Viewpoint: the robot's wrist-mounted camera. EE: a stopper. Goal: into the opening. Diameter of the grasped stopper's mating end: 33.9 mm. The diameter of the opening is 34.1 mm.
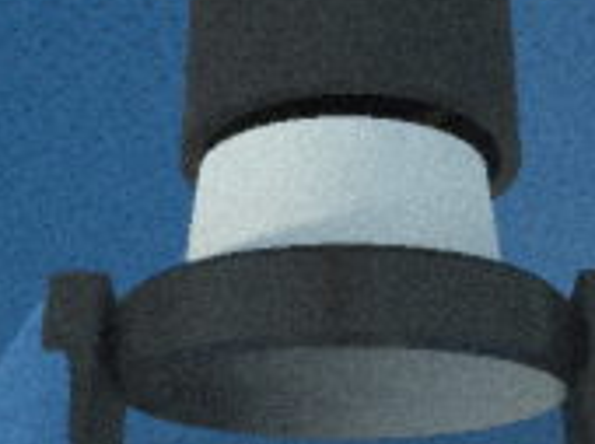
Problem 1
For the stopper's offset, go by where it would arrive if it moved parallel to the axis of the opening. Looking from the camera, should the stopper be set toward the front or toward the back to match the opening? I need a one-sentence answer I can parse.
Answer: It should be set toward the back.
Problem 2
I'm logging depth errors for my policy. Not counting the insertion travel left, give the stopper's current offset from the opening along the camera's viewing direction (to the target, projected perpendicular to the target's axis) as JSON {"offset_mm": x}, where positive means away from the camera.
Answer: {"offset_mm": -3}
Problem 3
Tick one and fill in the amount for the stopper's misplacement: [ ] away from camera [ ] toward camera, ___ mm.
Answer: Toward camera, 3 mm
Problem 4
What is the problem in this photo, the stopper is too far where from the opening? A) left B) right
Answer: A
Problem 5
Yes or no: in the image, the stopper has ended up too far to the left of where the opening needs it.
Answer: Yes
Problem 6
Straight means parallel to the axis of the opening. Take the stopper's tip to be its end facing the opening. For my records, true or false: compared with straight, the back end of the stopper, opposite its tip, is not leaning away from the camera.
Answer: False
